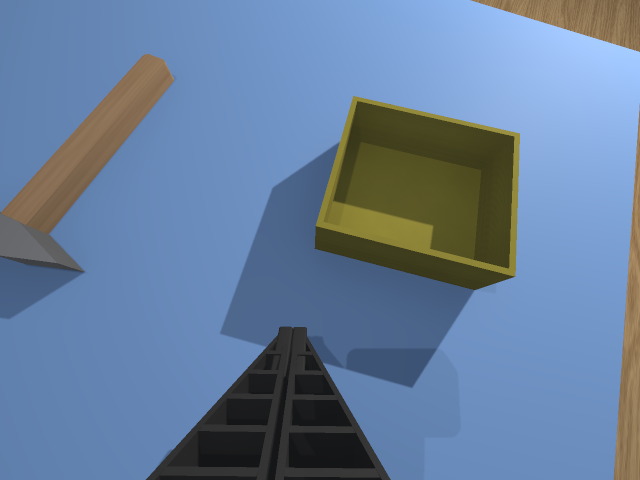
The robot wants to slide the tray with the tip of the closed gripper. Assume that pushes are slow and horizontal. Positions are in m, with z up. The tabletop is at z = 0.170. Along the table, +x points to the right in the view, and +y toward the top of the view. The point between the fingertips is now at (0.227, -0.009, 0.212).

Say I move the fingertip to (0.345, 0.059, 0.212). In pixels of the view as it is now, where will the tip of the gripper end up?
(477, 231)

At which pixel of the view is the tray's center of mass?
(411, 197)

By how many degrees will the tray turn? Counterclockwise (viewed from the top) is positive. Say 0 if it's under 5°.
23

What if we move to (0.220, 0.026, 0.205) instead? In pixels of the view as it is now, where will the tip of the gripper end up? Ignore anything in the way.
(285, 282)

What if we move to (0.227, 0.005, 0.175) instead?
(296, 321)

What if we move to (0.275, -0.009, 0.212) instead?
(377, 341)

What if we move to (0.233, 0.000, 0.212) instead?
(304, 325)
